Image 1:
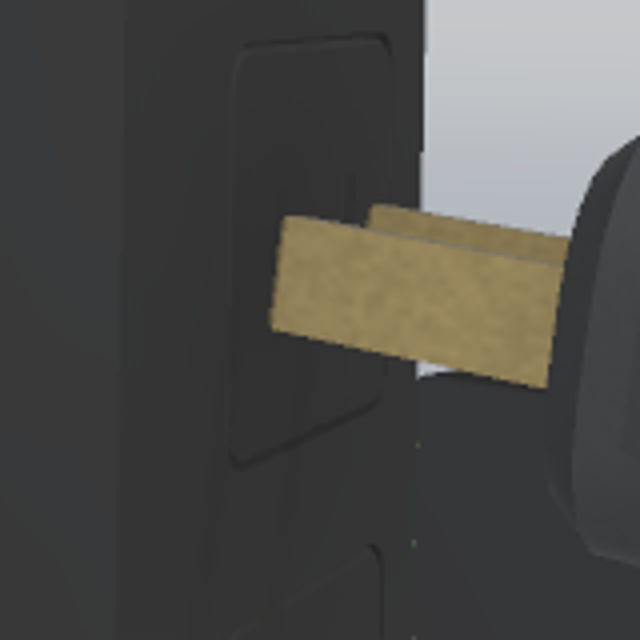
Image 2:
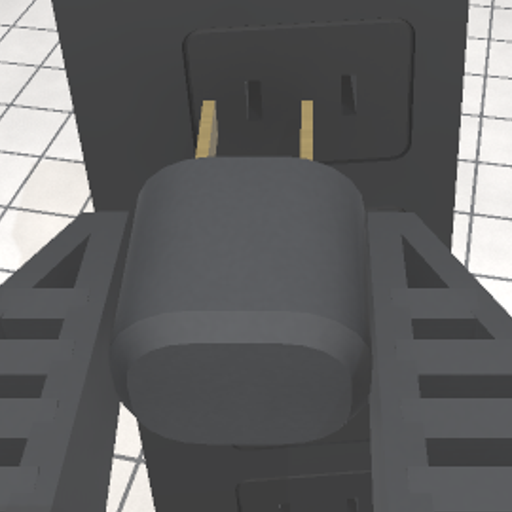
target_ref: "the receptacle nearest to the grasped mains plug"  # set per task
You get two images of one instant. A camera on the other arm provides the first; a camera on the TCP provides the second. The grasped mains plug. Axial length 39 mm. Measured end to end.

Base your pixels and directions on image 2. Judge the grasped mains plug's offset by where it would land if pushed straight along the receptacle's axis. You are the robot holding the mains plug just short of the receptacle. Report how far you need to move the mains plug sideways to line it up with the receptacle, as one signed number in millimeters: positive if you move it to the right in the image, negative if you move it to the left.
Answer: +5.7 mm
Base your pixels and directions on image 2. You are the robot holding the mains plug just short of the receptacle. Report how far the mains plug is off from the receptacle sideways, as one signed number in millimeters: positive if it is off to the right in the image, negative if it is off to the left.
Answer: -5.7 mm
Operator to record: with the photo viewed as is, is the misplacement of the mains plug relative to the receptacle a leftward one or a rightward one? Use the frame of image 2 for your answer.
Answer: Leftward
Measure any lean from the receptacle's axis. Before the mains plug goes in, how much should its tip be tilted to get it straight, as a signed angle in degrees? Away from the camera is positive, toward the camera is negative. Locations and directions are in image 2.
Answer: +6°
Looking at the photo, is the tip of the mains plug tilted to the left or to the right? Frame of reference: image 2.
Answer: To the right.
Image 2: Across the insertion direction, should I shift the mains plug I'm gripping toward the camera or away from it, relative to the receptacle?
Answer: I should shift it toward the camera.
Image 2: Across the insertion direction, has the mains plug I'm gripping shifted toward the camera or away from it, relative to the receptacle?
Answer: It has shifted away from the camera.
